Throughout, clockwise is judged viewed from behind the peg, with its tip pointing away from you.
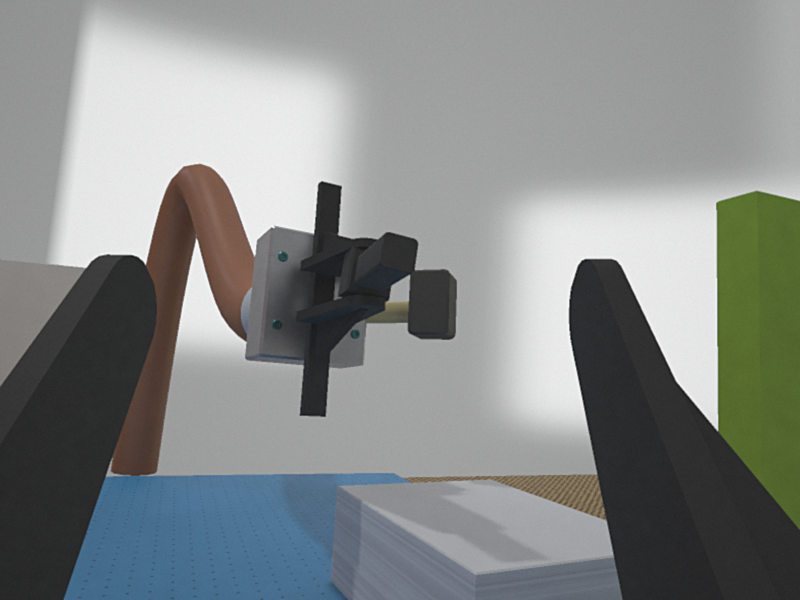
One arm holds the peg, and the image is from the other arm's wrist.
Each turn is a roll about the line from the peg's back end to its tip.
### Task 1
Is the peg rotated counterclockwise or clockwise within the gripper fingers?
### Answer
counterclockwise
